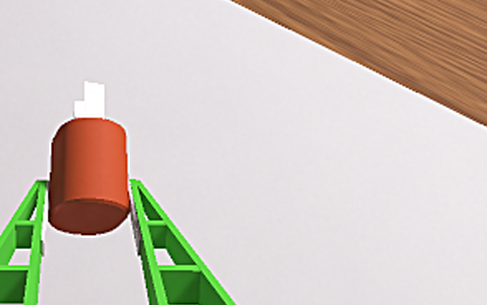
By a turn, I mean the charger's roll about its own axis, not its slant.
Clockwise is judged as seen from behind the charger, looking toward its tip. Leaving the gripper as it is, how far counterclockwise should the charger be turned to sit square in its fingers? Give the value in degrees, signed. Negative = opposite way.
16
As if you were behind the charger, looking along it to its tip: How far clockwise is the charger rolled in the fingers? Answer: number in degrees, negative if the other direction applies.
16
